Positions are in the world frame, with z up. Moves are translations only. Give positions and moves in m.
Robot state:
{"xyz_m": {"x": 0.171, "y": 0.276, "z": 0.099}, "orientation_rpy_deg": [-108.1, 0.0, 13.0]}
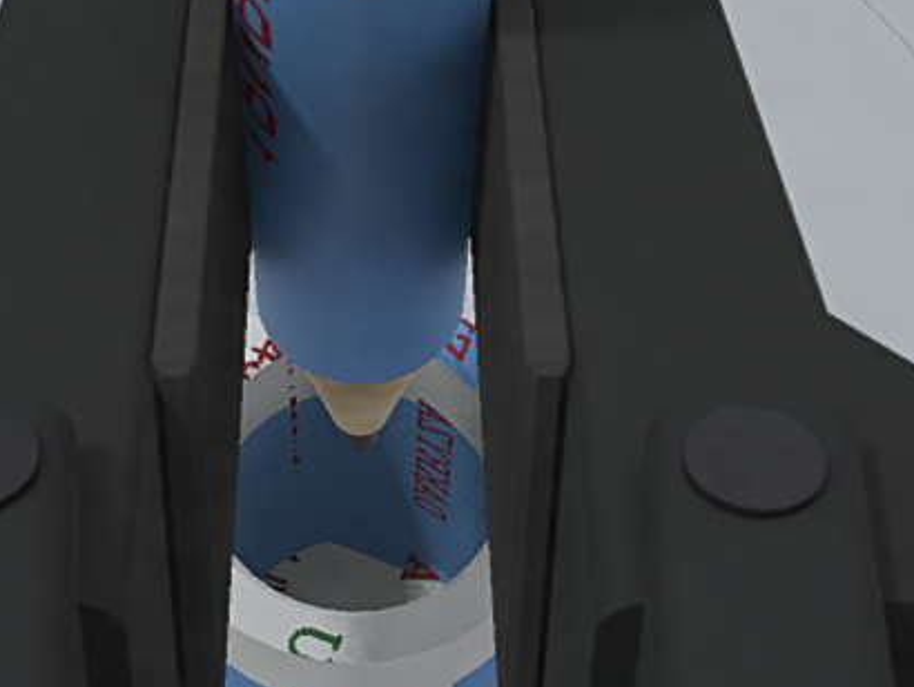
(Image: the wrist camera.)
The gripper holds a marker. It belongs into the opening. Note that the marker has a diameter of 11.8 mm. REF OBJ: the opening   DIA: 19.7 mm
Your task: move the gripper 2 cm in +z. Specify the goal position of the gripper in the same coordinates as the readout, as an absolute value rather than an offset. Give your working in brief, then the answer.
Now at {"x": 0.171, "y": 0.276, "z": 0.099}
Move by {"x": 0.000, "y": 0.000, "z": 0.020}
x: 0.171 + 0.000 = 0.171
y: 0.276 + 0.000 = 0.276
z: 0.099 + 0.020 = 0.119
So: {"x": 0.171, "y": 0.276, "z": 0.119}

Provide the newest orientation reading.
[-108.1, 0.0, 13.0]
